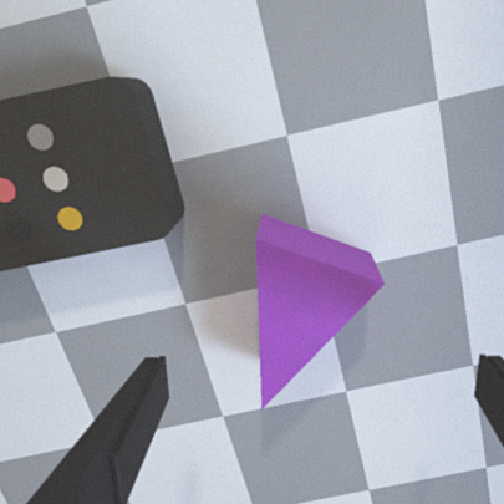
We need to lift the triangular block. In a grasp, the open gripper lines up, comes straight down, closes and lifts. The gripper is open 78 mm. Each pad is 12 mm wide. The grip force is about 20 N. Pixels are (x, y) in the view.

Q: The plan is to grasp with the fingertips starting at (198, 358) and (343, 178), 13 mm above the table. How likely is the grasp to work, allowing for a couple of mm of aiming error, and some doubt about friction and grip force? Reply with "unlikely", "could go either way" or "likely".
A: could go either way
